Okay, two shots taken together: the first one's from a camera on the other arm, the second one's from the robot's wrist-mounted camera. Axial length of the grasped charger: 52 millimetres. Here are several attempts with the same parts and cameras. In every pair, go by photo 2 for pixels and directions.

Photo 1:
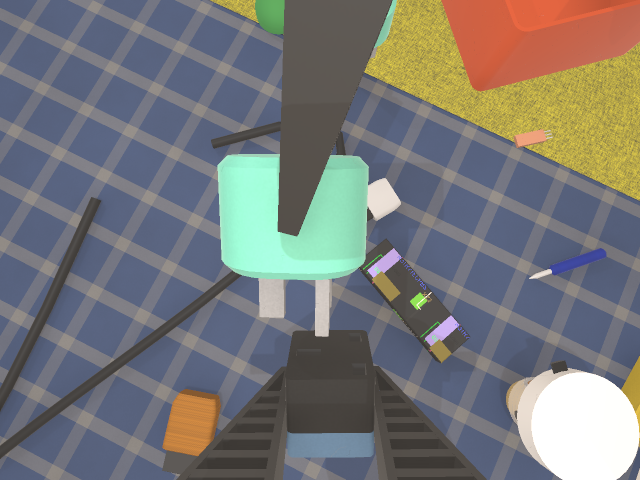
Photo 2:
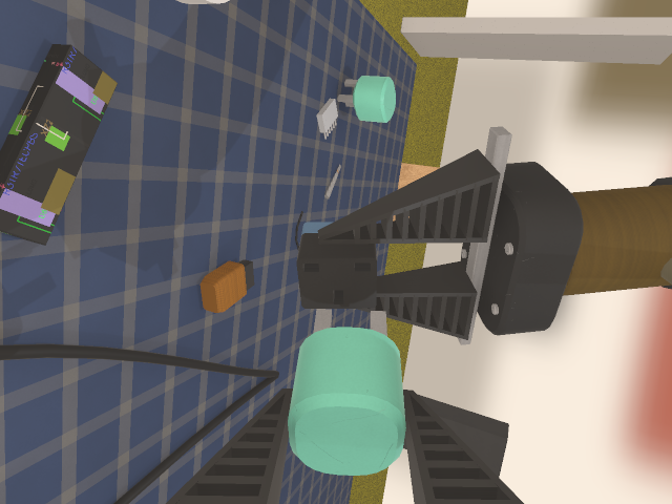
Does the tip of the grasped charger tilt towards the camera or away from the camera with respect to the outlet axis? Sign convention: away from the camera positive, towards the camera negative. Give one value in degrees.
+1

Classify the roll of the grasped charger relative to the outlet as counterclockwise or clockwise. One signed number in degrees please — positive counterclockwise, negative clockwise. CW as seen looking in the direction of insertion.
-2

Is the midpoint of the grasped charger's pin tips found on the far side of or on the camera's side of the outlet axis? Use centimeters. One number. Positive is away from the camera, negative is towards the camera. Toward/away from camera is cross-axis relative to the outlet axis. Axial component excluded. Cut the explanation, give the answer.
+1.10

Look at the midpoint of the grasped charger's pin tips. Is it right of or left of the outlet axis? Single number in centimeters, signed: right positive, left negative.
+0.63
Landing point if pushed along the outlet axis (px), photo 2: [351, 303]

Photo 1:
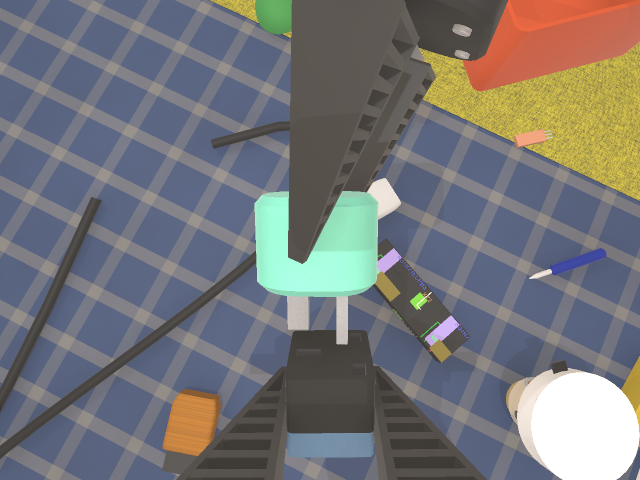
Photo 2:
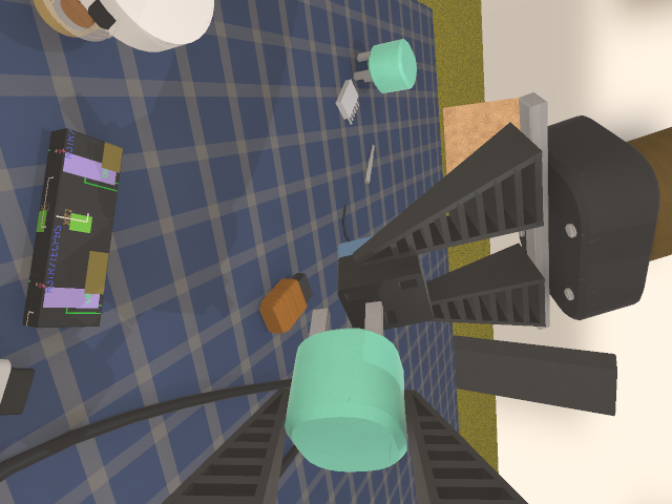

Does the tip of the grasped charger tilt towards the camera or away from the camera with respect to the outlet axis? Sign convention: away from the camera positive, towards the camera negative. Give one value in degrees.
-1

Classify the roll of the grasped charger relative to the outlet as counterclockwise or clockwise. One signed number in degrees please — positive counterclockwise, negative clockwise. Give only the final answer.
-3

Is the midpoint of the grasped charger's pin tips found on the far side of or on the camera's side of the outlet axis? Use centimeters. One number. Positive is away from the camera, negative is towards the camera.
+0.79

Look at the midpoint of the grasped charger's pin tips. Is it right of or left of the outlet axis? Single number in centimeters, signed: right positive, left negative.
-1.41
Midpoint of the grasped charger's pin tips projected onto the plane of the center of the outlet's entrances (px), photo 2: [353, 320]

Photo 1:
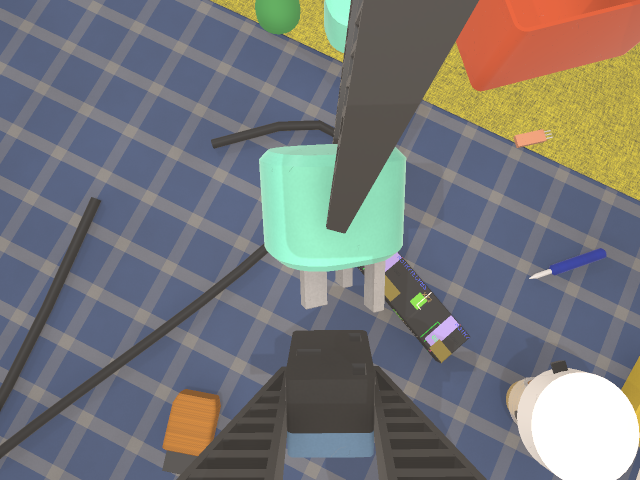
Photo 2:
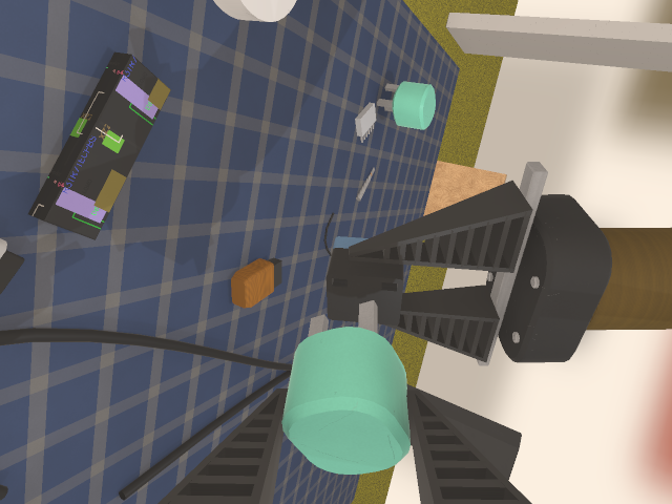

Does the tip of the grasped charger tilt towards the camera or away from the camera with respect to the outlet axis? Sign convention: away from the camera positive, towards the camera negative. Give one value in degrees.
0

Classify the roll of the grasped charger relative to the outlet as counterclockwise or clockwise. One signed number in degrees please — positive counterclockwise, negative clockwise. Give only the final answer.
+25

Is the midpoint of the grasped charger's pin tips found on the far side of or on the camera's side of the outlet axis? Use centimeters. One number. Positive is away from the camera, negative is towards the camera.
-0.13

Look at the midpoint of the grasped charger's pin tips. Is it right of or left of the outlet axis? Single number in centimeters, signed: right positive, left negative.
-0.31
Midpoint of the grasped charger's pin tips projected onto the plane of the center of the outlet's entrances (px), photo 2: [357, 297]

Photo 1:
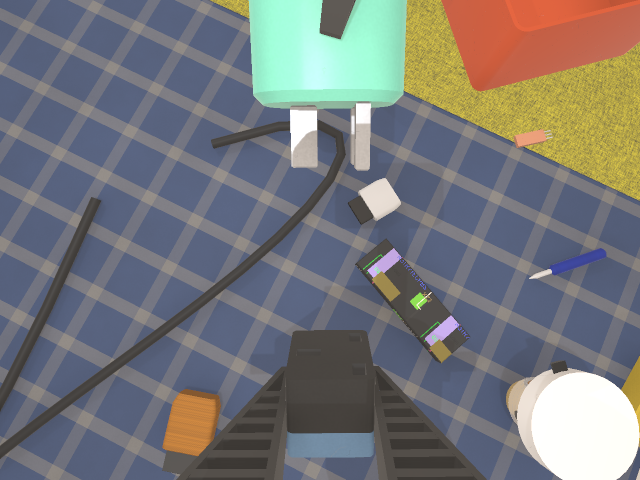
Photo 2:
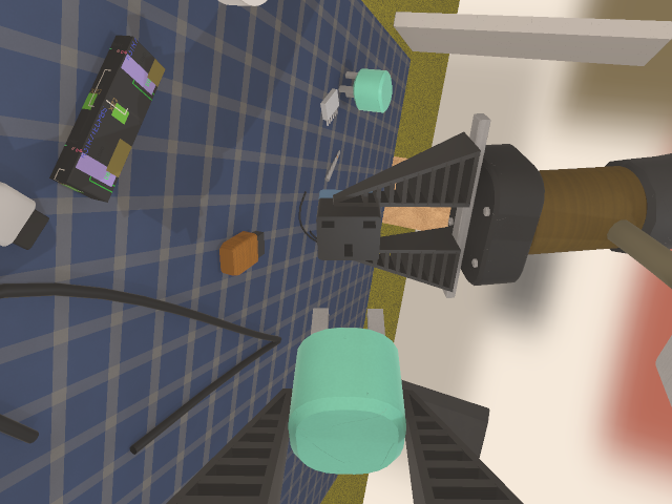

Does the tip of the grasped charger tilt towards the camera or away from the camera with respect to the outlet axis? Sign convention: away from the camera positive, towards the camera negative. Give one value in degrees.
0

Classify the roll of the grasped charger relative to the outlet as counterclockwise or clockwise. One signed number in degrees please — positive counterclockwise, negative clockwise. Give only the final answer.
0

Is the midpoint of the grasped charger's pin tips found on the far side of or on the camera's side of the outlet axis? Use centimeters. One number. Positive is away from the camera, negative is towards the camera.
0.00

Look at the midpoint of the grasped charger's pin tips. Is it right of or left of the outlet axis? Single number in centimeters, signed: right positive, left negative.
0.00
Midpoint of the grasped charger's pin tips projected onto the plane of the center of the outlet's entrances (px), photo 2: [348, 239]
